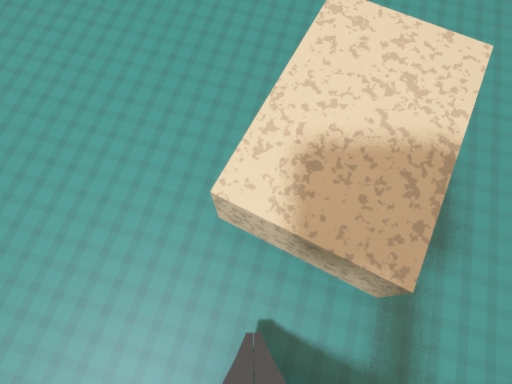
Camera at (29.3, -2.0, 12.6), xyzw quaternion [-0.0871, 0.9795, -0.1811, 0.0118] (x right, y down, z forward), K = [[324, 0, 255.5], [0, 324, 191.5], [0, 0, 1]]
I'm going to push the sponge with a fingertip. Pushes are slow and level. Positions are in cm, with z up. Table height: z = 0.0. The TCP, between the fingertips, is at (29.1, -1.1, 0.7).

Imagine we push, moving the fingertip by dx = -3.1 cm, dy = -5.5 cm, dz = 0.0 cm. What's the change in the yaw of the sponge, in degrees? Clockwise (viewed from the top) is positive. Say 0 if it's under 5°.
-11
